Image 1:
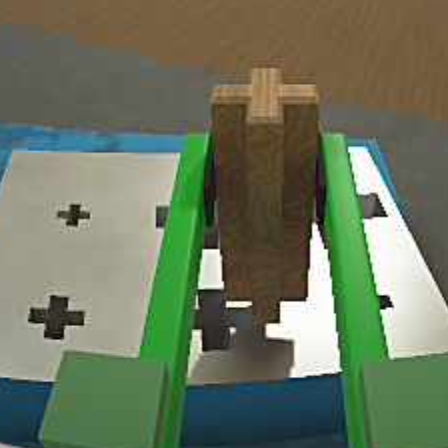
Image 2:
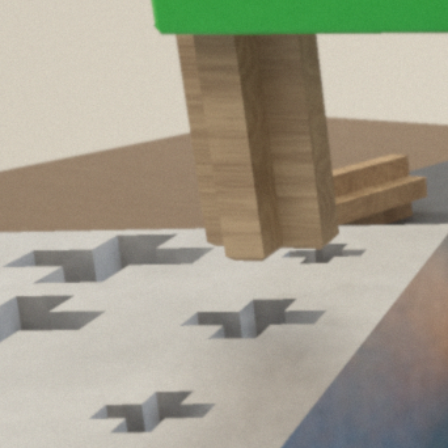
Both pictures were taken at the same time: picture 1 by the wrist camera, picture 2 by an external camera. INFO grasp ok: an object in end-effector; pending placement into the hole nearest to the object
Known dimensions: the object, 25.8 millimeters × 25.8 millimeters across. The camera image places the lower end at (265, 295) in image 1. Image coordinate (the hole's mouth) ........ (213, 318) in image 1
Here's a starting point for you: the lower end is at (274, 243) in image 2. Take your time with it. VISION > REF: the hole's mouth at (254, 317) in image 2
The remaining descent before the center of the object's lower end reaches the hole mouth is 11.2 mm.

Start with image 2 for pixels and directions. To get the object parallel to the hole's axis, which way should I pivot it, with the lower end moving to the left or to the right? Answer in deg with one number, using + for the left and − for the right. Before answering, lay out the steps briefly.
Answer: Lower end at (274, 243)
30 mm back along its center line: (255, 100)
If it were straight, that would be at (258, 98)
The difference has a component of 3.7 px to the left
At about 5.13 px/mm, that's 3.7 / 5.13 = 0.7 mm
Its top leans asin(0.7 / 30) = 1° that way, so its lower end points to the right
Final answer: +1
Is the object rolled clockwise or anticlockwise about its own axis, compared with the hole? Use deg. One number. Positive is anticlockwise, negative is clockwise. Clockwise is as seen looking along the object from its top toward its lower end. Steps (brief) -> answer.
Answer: Across its lower end, its midline runs from (222, 241) to (326, 244)
Matched to the hole, that would run from (219, 244) to (329, 242)
So it's rolled about 9° clockwise
Final answer: -9
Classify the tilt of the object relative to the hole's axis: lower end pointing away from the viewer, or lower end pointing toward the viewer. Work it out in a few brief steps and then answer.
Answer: Lower end at (274, 243)
30 mm back along its center line: (255, 100)
If it were straight, that would be at (258, 98)
The difference has a component of 1.2 px toward the viewer
At about 0.63 px/mm, that's 1.2 / 0.63 = 1.9 mm
Its top leans asin(1.9 / 30) = 4° that way, so its lower end points away from the viewer
Final answer: away
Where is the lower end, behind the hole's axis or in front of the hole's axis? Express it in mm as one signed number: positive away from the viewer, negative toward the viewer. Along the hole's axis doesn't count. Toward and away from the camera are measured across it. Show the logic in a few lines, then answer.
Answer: Image 2: lower end at (274, 243), hole at (254, 317)
Image 1: lower end at (265, 295), hole at (213, 318)
Let g be the gap along the axis, d the offset away from image 2's camera, and s the offset to the right in image 2
s ≈ 5.5 mm
In image 2 it looks 15.0 mm out along the axis: 0.96 g + 0.27 d = 15.0
In image 1 it looks 16.3 mm across the axis (right is positive): 0.91 d + 0.41 s = 16.3
Solving: g = 11.3 mm, d = 15.4 mm
Final answer: +15.4
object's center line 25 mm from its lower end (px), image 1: (265, 242)
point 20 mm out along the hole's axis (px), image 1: (214, 280)
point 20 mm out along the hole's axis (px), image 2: (243, 219)
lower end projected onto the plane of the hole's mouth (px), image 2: (279, 295)
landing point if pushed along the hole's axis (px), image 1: (263, 315)
